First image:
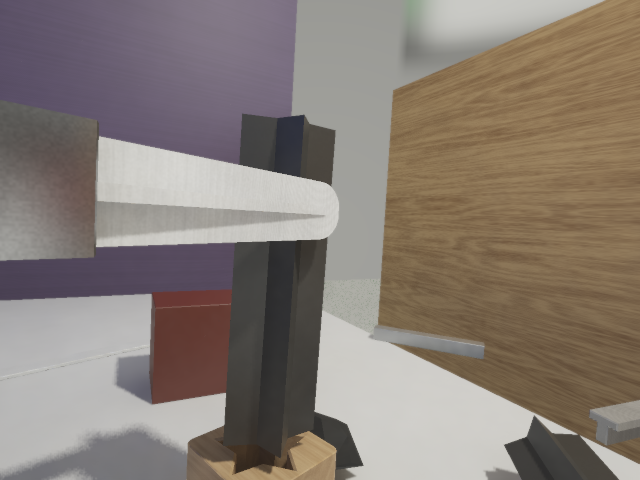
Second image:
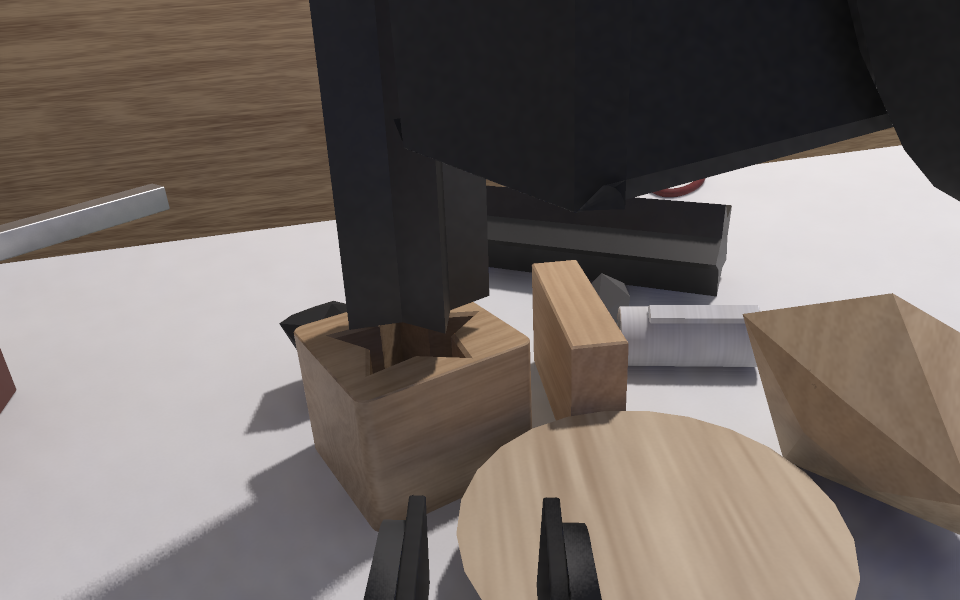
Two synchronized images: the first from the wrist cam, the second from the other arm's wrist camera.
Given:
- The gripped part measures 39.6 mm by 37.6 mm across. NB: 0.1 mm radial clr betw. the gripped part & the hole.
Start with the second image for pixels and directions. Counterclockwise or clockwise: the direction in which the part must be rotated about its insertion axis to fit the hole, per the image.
counterclockwise

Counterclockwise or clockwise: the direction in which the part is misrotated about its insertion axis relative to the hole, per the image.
clockwise

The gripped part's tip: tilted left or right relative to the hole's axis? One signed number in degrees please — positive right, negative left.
-1

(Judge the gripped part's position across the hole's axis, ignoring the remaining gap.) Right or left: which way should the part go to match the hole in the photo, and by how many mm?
Left, 2.1 mm

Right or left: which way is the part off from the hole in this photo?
It's off to the right.

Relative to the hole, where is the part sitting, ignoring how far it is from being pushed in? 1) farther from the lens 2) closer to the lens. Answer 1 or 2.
1

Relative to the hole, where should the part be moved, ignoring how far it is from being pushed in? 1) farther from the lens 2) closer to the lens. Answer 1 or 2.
2
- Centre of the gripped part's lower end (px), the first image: (266, 428)
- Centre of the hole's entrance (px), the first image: (262, 445)
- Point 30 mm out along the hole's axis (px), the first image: (265, 379)
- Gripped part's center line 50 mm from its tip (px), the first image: (273, 317)
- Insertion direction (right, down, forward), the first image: [-0.06, 1.00, 0.05]
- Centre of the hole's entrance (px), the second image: (408, 334)
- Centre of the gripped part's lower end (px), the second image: (412, 303)
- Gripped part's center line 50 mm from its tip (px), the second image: (397, 112)
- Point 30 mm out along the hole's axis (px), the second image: (396, 229)
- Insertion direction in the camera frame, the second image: [0.05, 0.90, 0.43]
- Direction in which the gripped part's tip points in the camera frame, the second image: [0.03, 0.91, 0.42]
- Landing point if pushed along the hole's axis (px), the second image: (415, 331)
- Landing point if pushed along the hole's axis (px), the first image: (265, 447)

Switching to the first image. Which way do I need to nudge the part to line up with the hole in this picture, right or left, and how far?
Left, 1.5 mm

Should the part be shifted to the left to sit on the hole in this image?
Yes
